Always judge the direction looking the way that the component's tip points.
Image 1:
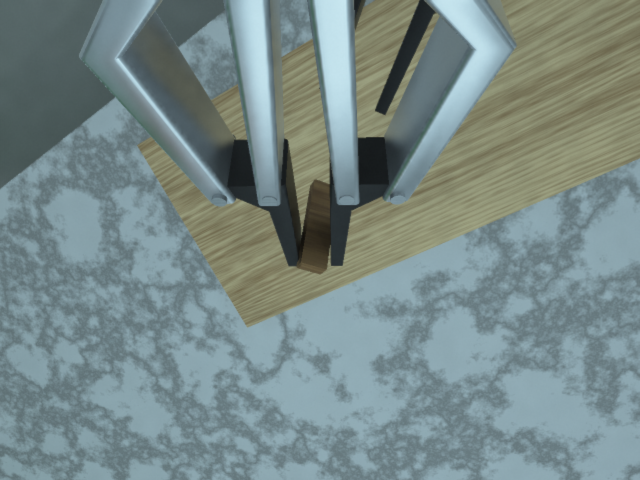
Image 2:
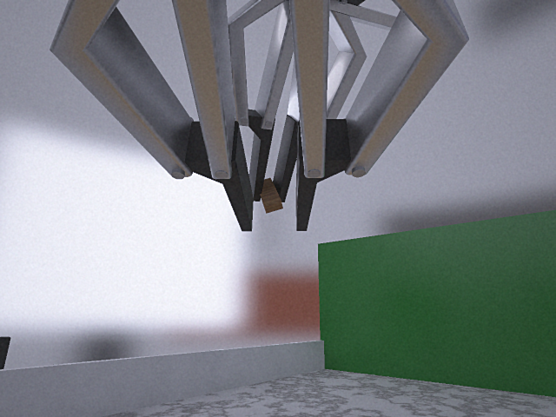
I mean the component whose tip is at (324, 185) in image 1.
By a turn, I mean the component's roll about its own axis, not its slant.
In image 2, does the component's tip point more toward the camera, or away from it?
Toward
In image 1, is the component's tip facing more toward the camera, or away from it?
Away
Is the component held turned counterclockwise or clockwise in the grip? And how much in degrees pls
Clockwise, 24 degrees
